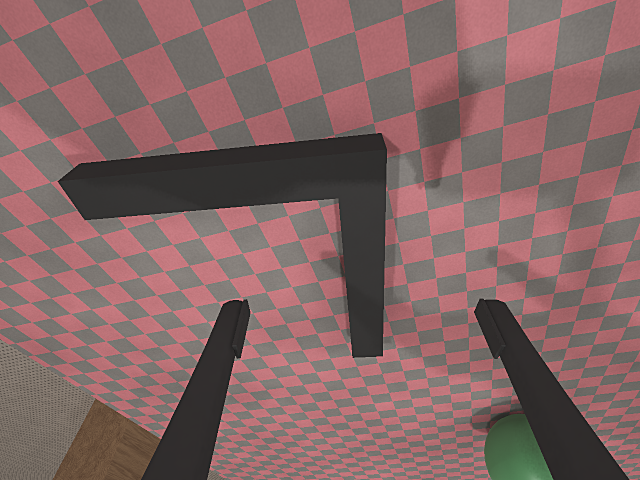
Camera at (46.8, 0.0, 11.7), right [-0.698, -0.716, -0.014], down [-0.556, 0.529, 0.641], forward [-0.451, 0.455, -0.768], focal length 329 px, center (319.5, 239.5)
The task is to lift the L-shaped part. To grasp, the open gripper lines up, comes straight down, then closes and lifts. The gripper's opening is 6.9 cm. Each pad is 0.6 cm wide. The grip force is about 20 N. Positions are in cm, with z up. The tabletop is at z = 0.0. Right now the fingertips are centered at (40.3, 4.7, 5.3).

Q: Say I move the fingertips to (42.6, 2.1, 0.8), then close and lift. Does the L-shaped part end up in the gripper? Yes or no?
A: No

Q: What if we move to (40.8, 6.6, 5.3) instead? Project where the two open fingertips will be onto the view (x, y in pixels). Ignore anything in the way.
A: (201, 324) and (413, 324)

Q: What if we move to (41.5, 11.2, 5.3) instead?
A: (118, 368) and (299, 368)

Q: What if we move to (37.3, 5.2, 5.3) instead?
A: (308, 351) and (505, 351)

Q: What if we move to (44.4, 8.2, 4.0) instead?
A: (90, 264) and (300, 262)

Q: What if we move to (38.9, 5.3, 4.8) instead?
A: (272, 322) and (474, 322)

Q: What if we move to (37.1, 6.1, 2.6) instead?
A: (297, 307) and (458, 306)

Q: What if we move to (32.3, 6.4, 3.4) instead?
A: (365, 367) and (510, 367)
